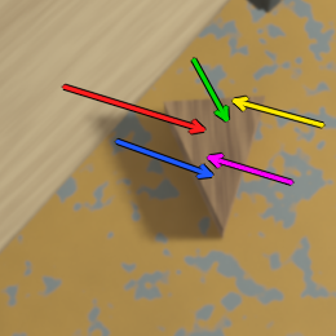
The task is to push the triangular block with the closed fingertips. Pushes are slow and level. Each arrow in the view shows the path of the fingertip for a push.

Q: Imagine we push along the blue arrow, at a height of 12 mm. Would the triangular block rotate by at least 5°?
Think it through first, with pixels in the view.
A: The push goes from [117, 141] to [210, 174].
In the view, it goes mostly right.
The center of mass is at [216, 148].
The push's line passes below the center of mass.
Pushing right, below the center of mass, turns it counterclockwise.
Answer: Yes
